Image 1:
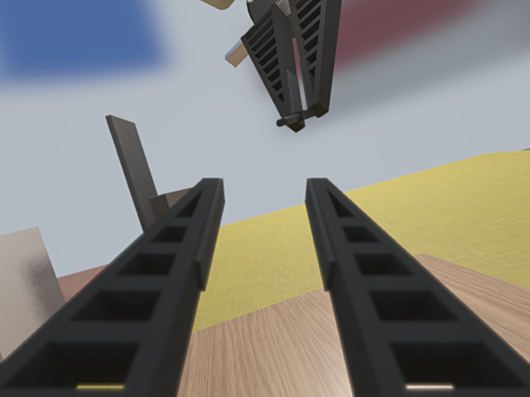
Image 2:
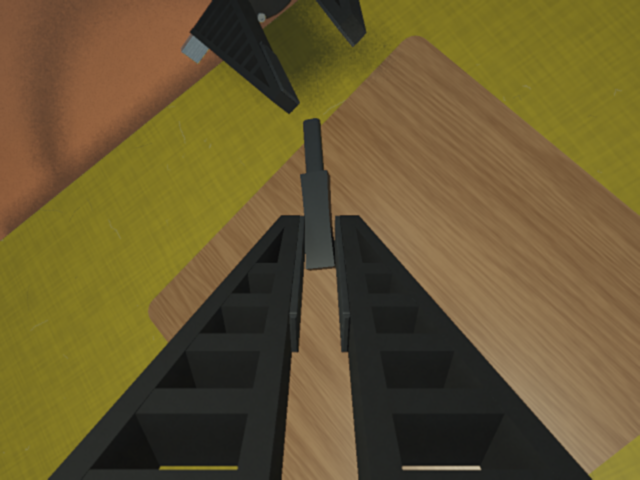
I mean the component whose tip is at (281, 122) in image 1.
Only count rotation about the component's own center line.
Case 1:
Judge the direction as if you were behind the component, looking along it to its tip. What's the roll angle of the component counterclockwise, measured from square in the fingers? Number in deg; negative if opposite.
13
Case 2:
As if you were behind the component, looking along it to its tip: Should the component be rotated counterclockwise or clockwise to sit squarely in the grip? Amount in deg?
Clockwise, 13 degrees
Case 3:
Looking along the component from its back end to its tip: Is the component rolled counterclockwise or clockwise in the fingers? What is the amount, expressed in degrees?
Counterclockwise, 13 degrees
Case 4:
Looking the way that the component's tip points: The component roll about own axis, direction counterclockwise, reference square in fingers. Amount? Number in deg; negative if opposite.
13
